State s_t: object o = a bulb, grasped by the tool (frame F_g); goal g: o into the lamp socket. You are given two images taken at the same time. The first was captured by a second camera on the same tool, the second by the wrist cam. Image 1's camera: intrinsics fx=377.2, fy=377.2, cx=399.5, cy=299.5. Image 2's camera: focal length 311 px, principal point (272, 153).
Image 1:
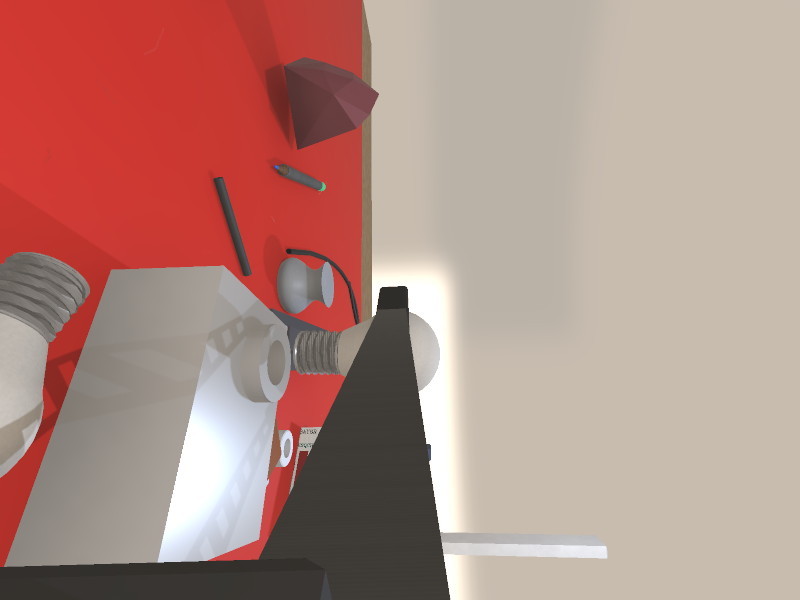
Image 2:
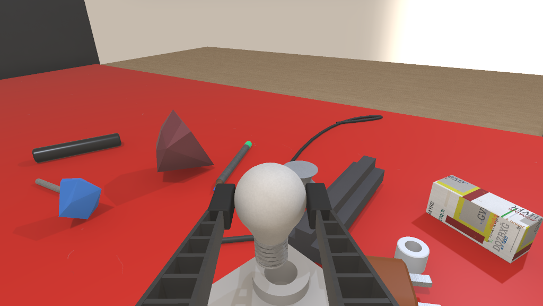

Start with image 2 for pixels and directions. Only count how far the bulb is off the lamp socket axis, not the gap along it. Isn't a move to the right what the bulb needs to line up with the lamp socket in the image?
Yes
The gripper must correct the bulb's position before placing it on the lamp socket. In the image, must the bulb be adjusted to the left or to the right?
To the right
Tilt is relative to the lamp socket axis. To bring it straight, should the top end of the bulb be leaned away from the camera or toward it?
Lean it 3.0 degrees away from the camera.
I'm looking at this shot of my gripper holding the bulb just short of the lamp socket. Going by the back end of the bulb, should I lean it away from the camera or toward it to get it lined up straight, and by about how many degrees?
Away from the camera, 3.0°
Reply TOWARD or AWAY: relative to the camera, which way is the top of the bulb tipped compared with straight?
TOWARD
